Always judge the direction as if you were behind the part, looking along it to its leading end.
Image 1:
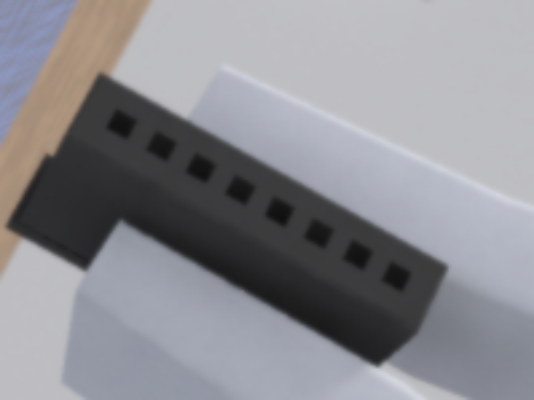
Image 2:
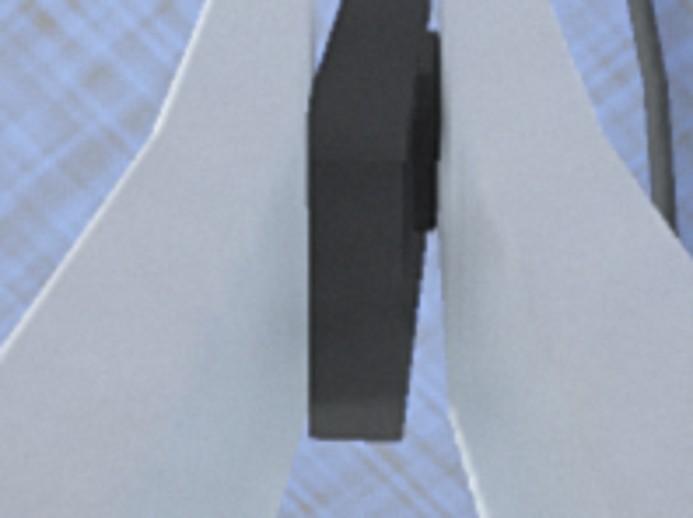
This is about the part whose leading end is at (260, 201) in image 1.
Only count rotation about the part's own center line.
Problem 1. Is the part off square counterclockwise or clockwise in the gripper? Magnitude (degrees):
4 degrees clockwise
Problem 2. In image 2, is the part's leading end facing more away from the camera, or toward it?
Away
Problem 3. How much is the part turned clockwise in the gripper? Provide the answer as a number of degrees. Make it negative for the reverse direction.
4
